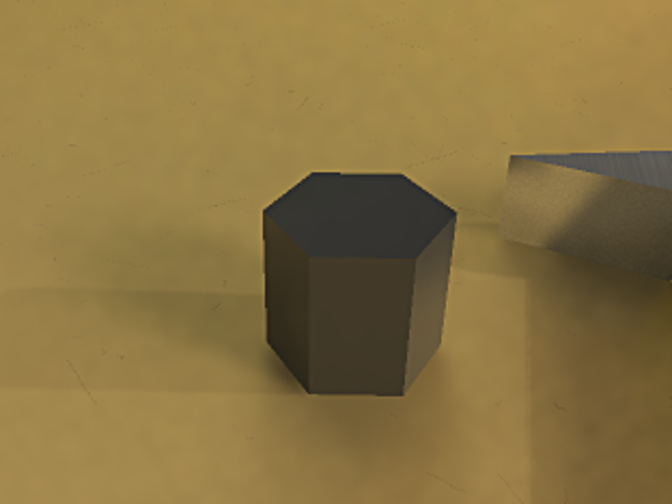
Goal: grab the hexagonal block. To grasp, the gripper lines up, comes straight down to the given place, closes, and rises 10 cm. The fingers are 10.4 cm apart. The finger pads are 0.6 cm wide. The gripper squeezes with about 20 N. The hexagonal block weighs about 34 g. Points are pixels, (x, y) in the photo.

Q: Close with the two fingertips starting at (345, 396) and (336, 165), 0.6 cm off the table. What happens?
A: It's held firmly, and lifts cleanly.
